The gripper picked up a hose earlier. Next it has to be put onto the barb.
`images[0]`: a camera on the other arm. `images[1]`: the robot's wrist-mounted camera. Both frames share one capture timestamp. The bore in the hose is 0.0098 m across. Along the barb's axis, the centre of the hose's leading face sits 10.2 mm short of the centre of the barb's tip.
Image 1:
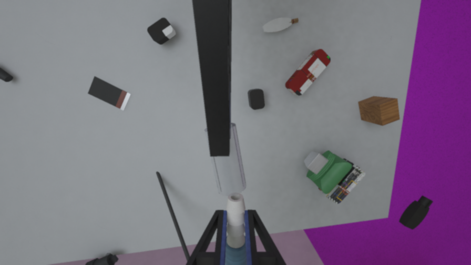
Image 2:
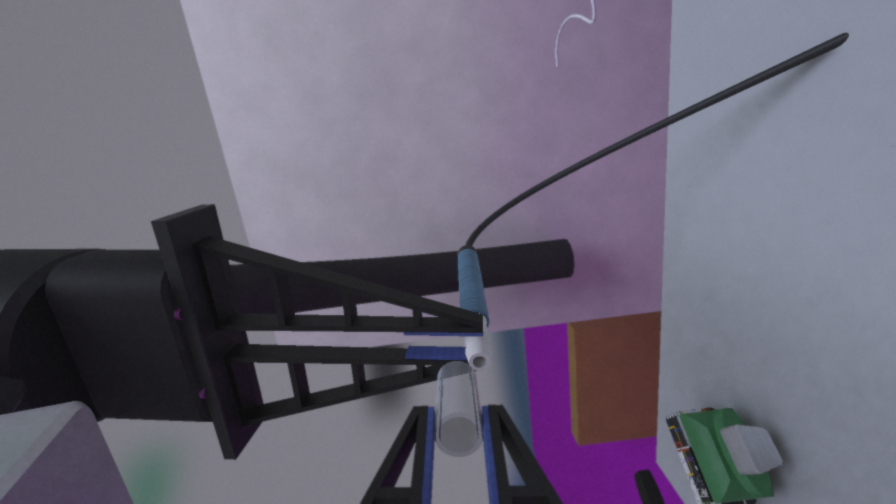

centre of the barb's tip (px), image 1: [235, 197]
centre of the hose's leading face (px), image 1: [232, 187]
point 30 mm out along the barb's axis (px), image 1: [235, 137]
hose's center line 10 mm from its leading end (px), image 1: [227, 166]
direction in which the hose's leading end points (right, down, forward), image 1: [0.17, 0.95, 0.28]
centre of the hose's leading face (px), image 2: [456, 378]
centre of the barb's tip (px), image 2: [479, 362]
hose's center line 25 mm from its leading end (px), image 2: [458, 430]
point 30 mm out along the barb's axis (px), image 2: [487, 431]
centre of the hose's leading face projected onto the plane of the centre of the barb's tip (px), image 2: [456, 358]
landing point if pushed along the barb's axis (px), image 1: [232, 208]
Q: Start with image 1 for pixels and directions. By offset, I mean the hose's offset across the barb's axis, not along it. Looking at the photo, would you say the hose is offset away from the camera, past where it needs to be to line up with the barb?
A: No
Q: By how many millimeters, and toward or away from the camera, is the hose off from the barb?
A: 7.9 mm toward the camera.
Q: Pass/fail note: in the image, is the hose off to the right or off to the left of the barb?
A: Off to the left
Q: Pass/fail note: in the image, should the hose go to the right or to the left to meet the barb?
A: To the right
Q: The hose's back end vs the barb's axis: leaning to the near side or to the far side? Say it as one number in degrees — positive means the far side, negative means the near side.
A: +1
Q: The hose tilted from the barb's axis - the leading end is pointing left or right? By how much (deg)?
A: right, 9°
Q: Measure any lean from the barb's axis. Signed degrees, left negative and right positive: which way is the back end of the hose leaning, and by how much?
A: -9°
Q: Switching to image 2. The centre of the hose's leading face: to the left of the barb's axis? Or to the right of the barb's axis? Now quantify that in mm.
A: left, 7.9 mm
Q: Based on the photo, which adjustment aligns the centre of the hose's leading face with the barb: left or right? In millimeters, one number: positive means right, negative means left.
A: +7.9
